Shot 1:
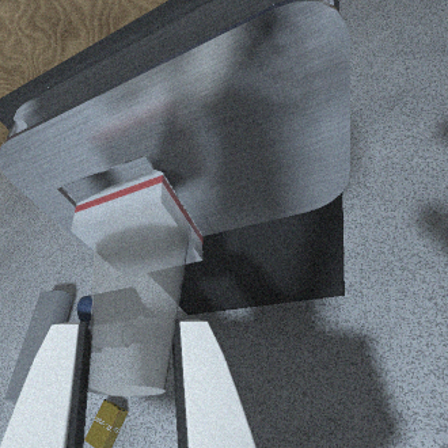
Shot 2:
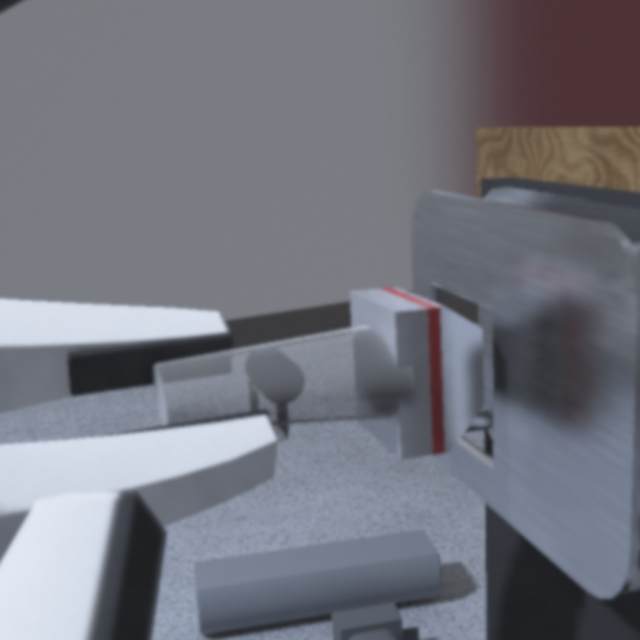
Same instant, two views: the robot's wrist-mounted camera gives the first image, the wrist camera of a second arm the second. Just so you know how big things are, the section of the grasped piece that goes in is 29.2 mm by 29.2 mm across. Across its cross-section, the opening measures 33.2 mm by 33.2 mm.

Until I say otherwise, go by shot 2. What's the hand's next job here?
Move the grasped piece 0.2 cm down in the image and 1.2 cm away from the camera. Then slide it straight in.

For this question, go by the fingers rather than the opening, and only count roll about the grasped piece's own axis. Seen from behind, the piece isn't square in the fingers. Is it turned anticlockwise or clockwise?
anticlockwise

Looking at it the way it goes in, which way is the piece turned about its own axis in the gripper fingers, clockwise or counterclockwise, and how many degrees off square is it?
28° counterclockwise

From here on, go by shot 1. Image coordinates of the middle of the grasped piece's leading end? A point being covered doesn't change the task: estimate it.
(144, 194)

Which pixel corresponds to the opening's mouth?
(125, 206)

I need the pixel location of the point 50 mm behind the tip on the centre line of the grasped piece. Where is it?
(130, 338)

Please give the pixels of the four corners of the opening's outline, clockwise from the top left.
(60, 189), (144, 158), (185, 223), (112, 241)

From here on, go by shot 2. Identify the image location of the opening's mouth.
(460, 370)

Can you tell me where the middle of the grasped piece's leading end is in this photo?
(467, 360)

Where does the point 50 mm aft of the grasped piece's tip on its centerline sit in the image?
(230, 388)

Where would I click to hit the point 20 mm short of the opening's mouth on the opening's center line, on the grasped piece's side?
(375, 381)

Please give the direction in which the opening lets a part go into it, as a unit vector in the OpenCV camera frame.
[0.93, -0.11, 0.36]

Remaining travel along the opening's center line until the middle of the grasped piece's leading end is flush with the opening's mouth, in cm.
0.3 cm

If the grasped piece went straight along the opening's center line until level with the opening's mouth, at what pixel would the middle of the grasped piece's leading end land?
(479, 358)

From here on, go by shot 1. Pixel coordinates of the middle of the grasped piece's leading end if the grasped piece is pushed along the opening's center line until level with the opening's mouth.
(145, 188)

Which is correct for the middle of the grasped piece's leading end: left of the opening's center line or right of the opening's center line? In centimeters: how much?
Right, 0.6 cm
